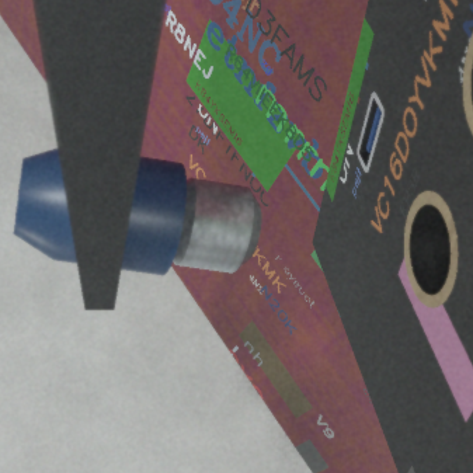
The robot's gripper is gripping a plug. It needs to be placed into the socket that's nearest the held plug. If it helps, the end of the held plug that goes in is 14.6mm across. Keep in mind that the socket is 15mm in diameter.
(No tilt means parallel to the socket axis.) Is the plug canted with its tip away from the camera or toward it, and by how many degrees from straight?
Tip away from the camera, 6.7°

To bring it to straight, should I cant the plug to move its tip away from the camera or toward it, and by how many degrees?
Tip toward the camera, 6.7°

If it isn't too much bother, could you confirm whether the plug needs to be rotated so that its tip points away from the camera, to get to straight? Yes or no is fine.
No

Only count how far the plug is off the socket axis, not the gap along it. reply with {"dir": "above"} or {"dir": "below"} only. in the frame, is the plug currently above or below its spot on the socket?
{"dir": "above"}

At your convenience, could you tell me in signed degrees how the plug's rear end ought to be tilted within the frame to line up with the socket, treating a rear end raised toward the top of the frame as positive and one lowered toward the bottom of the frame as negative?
-13.8°

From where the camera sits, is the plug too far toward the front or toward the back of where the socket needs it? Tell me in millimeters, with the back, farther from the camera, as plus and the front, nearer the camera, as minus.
+4.5 mm
